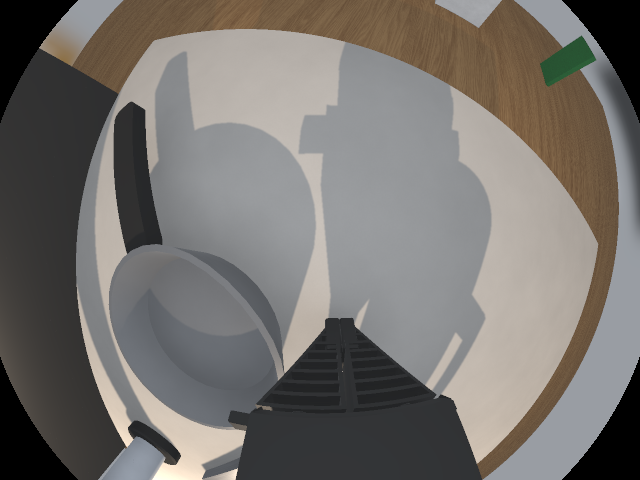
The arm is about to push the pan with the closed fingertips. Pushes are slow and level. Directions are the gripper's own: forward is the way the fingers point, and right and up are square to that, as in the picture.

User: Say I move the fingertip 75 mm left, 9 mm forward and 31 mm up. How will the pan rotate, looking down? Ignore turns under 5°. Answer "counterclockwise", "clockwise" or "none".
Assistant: counterclockwise
